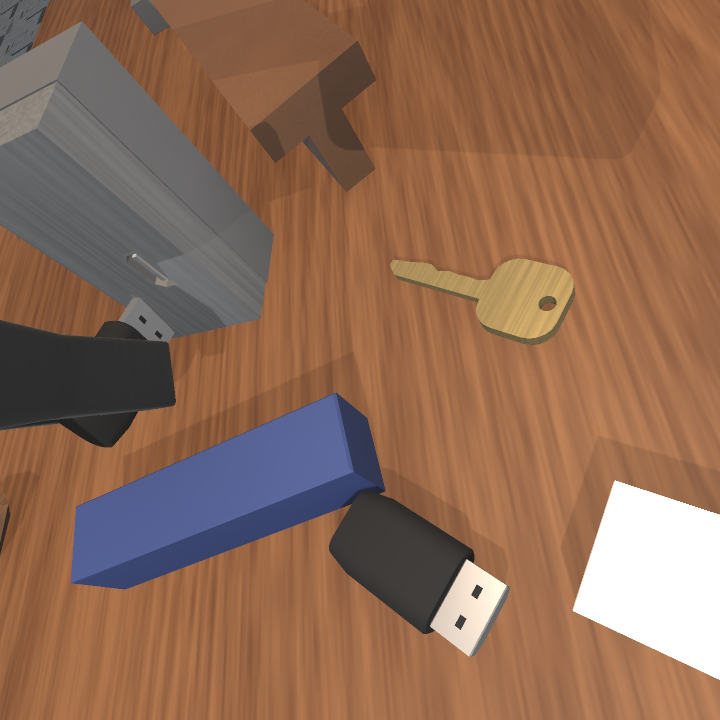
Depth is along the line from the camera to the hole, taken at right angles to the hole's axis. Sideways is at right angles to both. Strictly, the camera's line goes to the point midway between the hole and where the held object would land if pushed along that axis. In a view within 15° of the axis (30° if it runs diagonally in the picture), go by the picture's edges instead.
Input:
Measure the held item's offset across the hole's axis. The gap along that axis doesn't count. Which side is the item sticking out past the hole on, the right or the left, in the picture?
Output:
right
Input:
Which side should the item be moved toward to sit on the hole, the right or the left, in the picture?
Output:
left
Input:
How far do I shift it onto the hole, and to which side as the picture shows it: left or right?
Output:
3.4 mm to the left
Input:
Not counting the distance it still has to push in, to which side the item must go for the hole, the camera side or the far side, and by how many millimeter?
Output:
To the camera side, 2.5 mm.
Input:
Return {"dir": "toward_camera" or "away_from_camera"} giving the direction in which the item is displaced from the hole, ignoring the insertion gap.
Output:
{"dir": "away_from_camera"}
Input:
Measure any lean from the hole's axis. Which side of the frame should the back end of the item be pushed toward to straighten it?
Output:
Right
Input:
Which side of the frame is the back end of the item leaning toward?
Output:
Left
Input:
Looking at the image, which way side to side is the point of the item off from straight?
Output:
Right
